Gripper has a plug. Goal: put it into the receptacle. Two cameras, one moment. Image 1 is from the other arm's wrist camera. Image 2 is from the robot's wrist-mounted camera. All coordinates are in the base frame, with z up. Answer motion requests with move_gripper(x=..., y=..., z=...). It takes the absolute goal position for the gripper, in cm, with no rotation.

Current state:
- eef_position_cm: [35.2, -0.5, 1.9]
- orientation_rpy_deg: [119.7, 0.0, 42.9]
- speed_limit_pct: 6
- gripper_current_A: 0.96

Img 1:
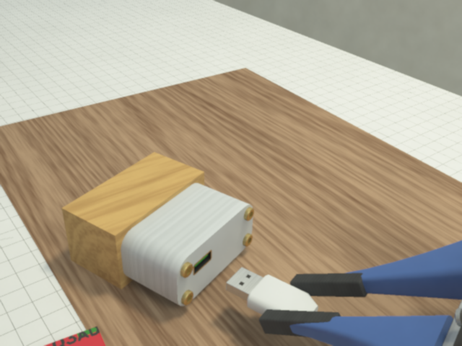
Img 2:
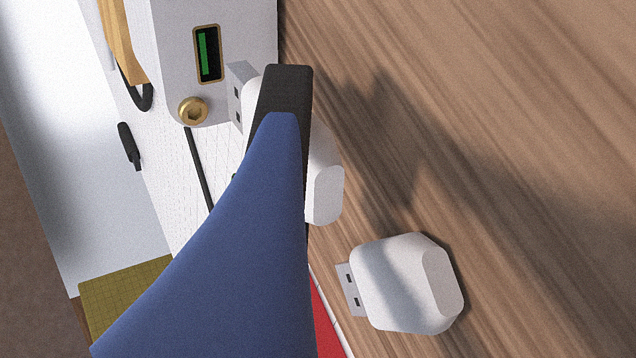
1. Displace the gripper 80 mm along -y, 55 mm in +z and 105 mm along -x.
move_gripper(x=24.7, y=-8.5, z=7.4)
